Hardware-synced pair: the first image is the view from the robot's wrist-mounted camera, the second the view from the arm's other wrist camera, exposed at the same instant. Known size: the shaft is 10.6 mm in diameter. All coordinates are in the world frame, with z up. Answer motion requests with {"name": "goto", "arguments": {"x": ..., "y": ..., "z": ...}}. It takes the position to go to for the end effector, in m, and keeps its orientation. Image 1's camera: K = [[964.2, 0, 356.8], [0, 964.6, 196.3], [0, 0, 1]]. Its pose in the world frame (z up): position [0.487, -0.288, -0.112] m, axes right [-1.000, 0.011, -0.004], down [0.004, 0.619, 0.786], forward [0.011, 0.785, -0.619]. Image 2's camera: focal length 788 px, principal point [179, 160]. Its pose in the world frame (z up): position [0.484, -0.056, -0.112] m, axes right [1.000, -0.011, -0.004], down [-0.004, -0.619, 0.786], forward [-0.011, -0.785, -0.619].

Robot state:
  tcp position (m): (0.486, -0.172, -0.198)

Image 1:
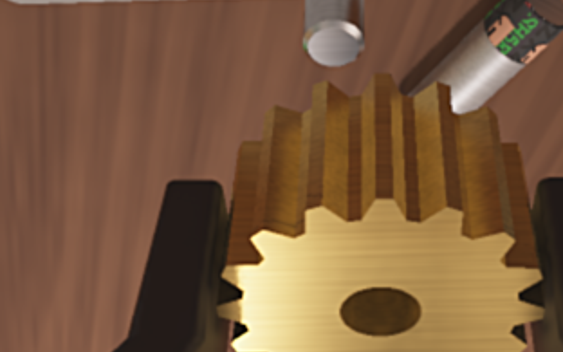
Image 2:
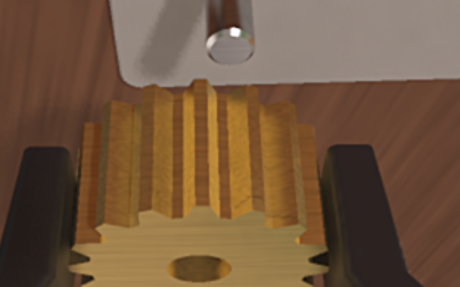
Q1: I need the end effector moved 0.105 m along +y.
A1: {"name": "goto", "arguments": {"x": 0.486, "y": -0.067, "z": -0.198}}
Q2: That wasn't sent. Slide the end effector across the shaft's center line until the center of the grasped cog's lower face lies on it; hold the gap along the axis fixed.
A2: {"name": "goto", "arguments": {"x": 0.493, "y": -0.174, "z": -0.198}}
